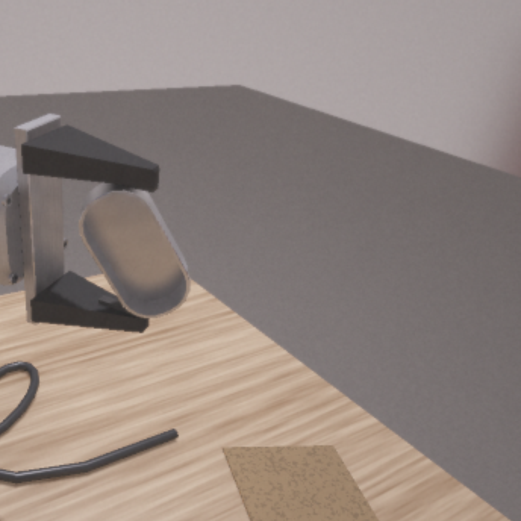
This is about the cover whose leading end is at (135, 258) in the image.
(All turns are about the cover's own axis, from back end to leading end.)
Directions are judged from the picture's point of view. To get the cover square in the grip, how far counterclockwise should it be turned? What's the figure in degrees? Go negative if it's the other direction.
-30.3
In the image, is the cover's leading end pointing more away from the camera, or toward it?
toward
